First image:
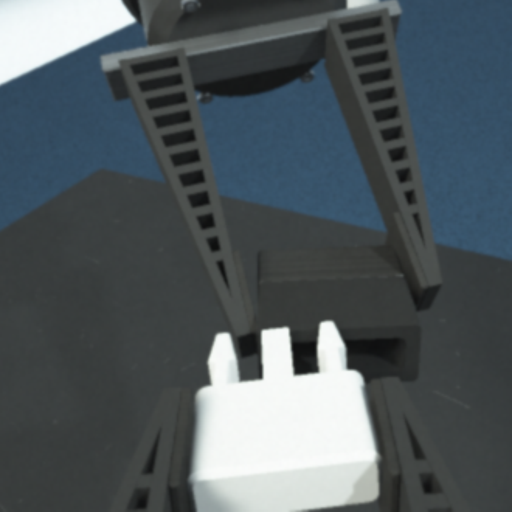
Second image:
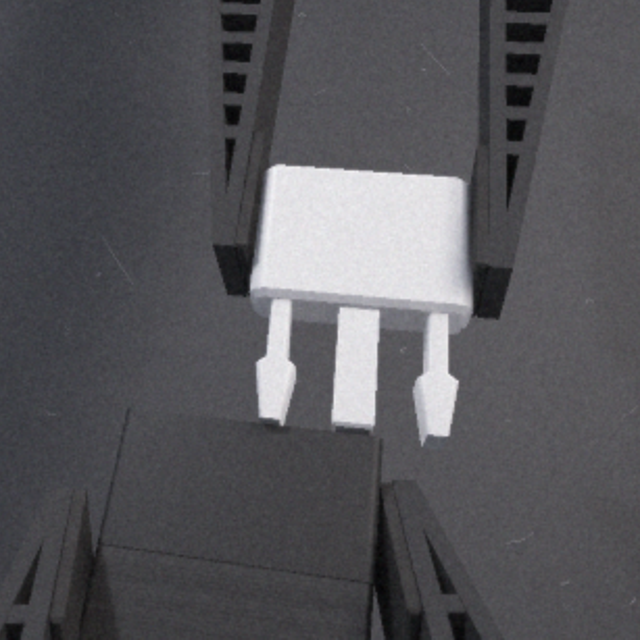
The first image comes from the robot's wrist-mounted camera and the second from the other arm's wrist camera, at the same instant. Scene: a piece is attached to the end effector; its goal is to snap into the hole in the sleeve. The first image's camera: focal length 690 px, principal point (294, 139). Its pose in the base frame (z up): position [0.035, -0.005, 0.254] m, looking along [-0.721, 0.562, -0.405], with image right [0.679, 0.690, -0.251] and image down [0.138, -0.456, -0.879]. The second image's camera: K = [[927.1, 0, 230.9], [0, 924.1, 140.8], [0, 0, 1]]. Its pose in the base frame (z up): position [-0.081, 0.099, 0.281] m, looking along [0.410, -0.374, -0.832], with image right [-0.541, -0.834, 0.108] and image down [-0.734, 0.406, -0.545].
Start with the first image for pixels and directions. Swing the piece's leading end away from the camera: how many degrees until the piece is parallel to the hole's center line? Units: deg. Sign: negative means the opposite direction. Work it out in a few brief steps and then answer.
Leading end at (276, 343)
30 mm back along its center line: (284, 452)
If it were straight, that would be at (280, 461)
The difference has a component of 8.9 px towards the camera
At about 4.21 px/mm, that's 8.9 / 4.21 = 2.1 mm
Its rear end leans asin(2.1 / 30) = 4° that way, so its leading end points away from the camera
So: -4

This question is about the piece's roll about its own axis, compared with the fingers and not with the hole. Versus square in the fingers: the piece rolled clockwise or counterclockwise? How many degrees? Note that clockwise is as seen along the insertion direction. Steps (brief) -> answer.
Across its leading end, its midline runs from (218, 350) to (334, 336)
Square in the fingers, that would run from (218, 347) to (334, 339)
So it's rolled about 4° counterclockwise
So: Counterclockwise, 4°

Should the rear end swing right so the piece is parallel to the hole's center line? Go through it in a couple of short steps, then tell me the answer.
Leading end at (276, 343)
30 mm back along its center line: (284, 452)
If it were straight, that would be at (280, 461)
The difference has a component of 5.2 px right
At about 5.82 px/mm, that's 5.2 / 5.82 = 0.9 mm
Its rear end leans asin(0.9 / 30) = 2° that way, so its leading end points left
So: No

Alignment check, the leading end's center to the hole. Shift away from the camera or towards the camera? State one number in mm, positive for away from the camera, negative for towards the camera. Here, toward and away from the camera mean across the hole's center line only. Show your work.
The first image: leading end at (276, 343), hole at (339, 357)
The second image: leading end at (351, 433), hole at (256, 439)
Let g be the gap along the axis, d the offset away from the first image's camera, and s the offset to the right in the first image
s ≈ -13.1 mm
In the first image it looks -4.6 mm out along the axis: 0.67 g + 0.74 d + 0.05 s = -4.6
In the second image it looks 2.8 mm out along the axis: 0.96 g - 0.28 d - 0.02 s = 2.8
Solving: g = 0.9 mm, d = -6.1 mm
So: 6.1

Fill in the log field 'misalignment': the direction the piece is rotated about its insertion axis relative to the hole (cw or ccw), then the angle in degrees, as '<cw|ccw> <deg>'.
ccw 3

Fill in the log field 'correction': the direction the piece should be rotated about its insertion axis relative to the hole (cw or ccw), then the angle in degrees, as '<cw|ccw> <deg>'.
cw 3
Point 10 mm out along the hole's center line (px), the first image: (344, 391)
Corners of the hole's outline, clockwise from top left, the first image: (271, 343), (406, 337), (404, 371), (273, 377)
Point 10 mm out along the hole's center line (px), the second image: (266, 372)
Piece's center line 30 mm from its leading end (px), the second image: (362, 232)
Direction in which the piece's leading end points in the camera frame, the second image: [-0.12, 0.86, -0.50]
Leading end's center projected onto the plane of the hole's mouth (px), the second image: (351, 439)
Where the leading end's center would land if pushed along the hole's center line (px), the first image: (276, 341)
